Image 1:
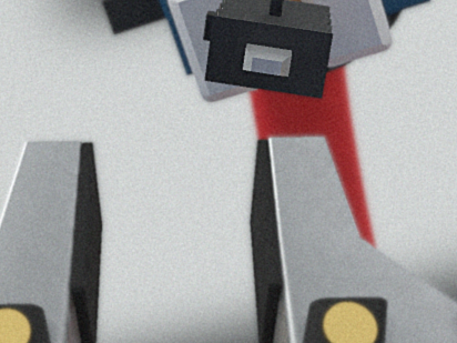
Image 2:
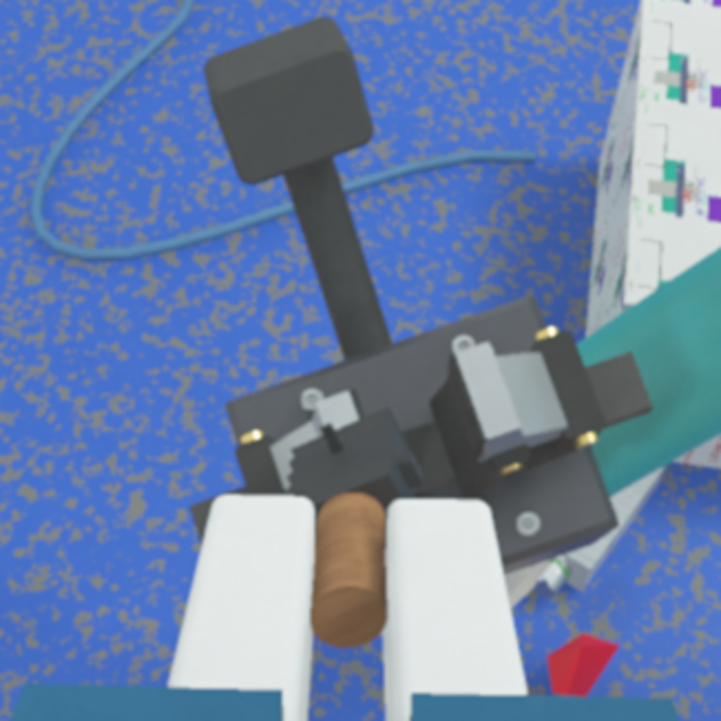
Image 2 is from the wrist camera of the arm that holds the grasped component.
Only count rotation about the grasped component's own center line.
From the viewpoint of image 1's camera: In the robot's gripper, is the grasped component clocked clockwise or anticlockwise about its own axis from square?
Clockwise

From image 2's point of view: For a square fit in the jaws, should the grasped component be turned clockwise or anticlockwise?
Clockwise

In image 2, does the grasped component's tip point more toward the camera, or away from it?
Away

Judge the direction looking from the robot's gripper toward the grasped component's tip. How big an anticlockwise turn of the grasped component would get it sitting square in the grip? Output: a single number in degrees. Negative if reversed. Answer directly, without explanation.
-26

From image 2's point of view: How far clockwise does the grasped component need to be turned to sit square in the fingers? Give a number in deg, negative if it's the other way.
+26
